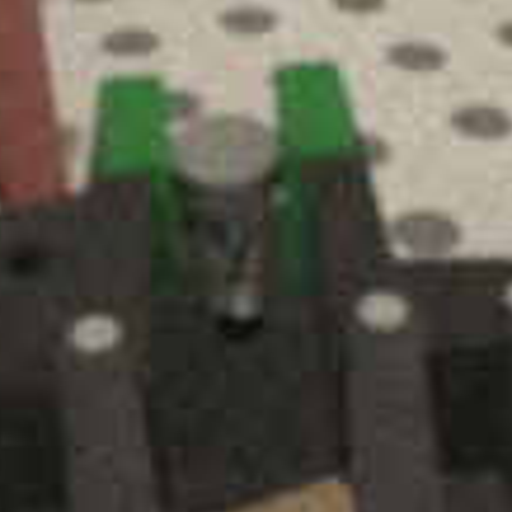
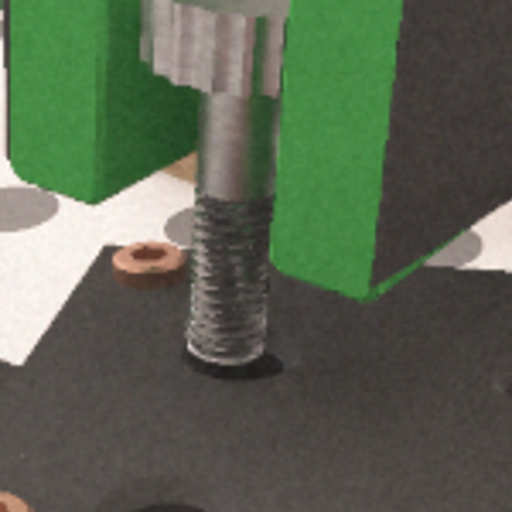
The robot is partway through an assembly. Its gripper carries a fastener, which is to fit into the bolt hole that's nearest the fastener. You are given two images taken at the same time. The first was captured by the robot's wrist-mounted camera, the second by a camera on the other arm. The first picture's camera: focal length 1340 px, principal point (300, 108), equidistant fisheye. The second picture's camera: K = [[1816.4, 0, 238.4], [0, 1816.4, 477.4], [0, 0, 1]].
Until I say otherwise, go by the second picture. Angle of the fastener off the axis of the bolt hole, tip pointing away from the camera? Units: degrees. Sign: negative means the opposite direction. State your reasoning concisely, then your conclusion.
Tip at (225, 347)
20 mm back along its center line: (241, 95)
If it were straight, that would be at (217, 89)
The difference has a component of 5.3 px toward the camera
At about 4.73 px/mm, that's 5.3 / 4.73 = 1.1 mm
Its rear end leans asin(1.1 / 20) = 3° that way, so its tip points away from the camera
Answer: 3
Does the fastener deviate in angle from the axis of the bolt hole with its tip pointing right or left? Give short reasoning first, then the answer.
Tip at (225, 347)
20 mm back along its center line: (241, 95)
If it were straight, that would be at (217, 89)
The difference has a component of 24.3 px right
At about 14.47 px/mm, that's 24.3 / 14.47 = 1.7 mm
Its rear end leans asin(1.7 / 20) = 5° that way, so its tip points left
Answer: left
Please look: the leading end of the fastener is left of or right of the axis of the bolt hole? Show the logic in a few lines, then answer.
Tip at (225, 347), bolt hole at (241, 352)
Gap along the axis ≈ 1.3 mm
Pushed straight in, it lands at (225, 363)
Its miss has a component of 16.2 px left
Scale that way ≈ 13.2 px/mm
Offset = 16.2 / 13.2 = 1.2 mm
Answer: left
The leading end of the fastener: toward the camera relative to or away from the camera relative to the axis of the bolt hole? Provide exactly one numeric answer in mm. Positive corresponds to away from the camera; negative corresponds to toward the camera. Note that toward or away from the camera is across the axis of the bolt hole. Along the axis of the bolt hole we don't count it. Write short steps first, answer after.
The second picture: tip at (225, 347), bolt hole at (241, 352)
The first picture: tip at (238, 303), bolt hole at (238, 320)
Let g be the gap along the axis, d the offset away from the second picture's camera, and s the offset to the right in the second picture
s ≈ -1.2 mm
In the second picture it looks 0.4 mm out along the axis: 0.89 g + 0.45 d = 0.4
In the first picture it looks 2.4 mm out along the axis: 0.69 g - 0.55 d - 0.46 s = 2.4
Solving: g = 1.3 mm, d = -1.7 mm
Answer: -1.7
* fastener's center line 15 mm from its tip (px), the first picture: (231, 224)
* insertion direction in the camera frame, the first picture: [-0.07, 0.80, 0.60]
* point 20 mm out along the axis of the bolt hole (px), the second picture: (235, 98)
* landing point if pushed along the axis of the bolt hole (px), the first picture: (237, 309)
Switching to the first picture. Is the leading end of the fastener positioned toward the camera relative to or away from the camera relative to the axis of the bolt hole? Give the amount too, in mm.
2.1 mm away
